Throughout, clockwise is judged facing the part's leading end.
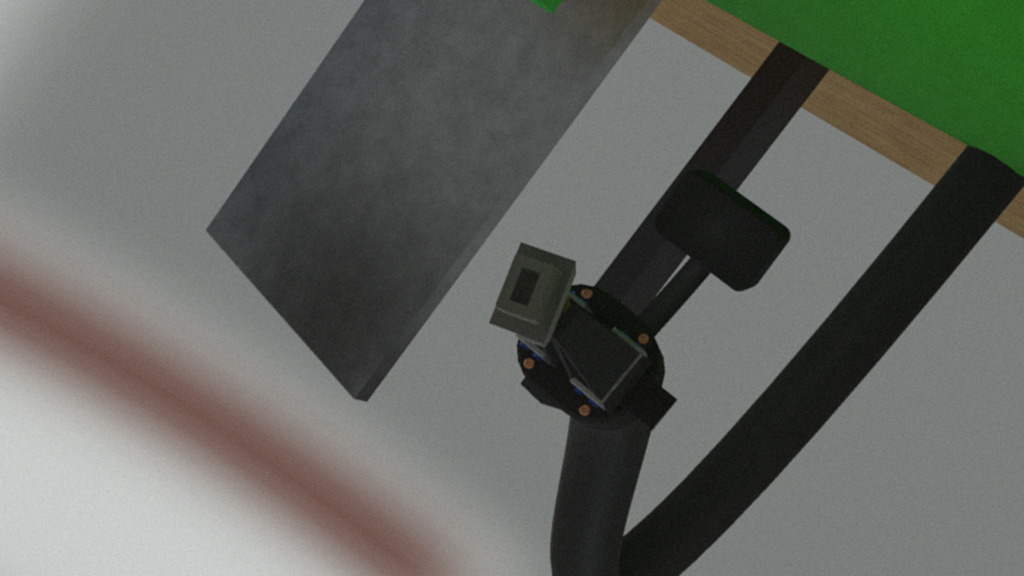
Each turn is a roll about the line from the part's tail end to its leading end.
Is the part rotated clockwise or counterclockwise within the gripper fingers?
Counterclockwise
